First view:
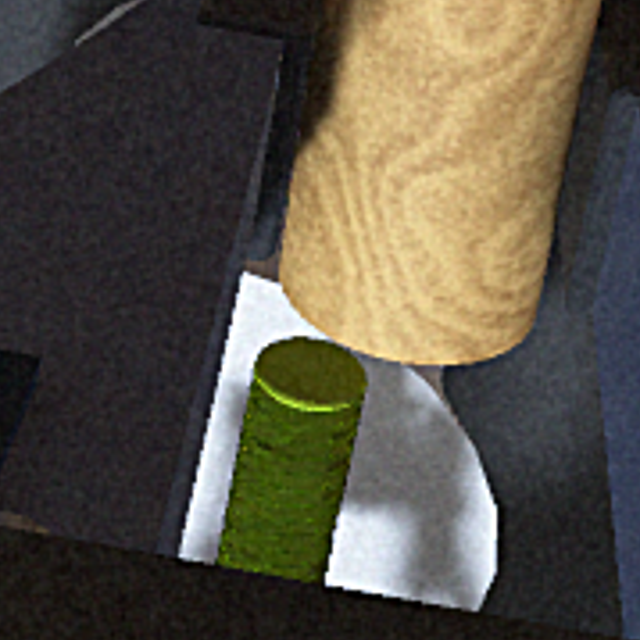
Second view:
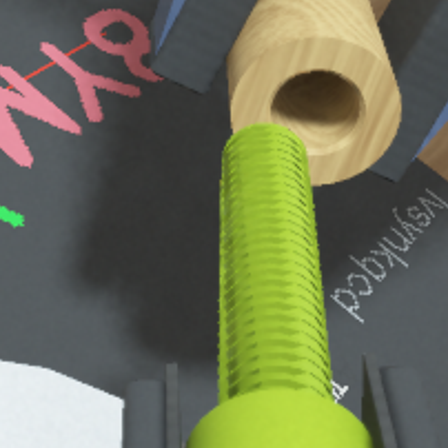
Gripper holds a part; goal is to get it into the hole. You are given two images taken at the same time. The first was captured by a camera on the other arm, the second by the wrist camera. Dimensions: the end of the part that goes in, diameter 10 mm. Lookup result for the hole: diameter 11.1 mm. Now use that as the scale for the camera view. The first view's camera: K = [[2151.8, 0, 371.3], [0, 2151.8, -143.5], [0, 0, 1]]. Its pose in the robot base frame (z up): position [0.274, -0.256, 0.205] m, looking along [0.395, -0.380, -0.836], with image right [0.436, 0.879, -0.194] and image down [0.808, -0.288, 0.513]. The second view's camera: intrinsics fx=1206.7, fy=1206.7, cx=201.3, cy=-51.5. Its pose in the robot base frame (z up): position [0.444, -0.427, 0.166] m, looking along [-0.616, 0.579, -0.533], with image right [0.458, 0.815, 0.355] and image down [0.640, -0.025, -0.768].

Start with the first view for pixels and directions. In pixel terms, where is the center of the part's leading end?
[311, 369]
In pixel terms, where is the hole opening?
[407, 287]
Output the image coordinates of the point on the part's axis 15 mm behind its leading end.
[282, 511]
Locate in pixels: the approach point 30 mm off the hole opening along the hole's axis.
[354, 584]
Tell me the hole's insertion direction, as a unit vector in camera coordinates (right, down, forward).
[0.15, -0.92, -0.36]
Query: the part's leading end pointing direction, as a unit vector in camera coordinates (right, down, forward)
[0.18, -0.91, -0.38]
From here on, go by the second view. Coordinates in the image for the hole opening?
[315, 113]
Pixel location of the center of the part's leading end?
[264, 157]
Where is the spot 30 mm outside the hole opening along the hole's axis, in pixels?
[346, 266]
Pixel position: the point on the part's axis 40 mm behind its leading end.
[277, 418]
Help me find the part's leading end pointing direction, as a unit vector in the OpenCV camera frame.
[0.02, -0.39, 0.92]
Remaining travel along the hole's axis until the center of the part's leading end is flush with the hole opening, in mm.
11.0 mm
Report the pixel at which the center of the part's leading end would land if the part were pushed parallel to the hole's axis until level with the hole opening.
[258, 108]
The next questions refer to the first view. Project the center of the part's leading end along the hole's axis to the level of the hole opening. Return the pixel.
[330, 256]
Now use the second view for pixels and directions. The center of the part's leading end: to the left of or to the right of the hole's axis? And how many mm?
left, 6.8 mm
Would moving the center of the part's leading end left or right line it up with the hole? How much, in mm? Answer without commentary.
right, 6.8 mm
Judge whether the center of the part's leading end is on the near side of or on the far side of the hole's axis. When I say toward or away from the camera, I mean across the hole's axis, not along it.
near side
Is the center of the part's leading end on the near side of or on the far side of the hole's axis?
near side
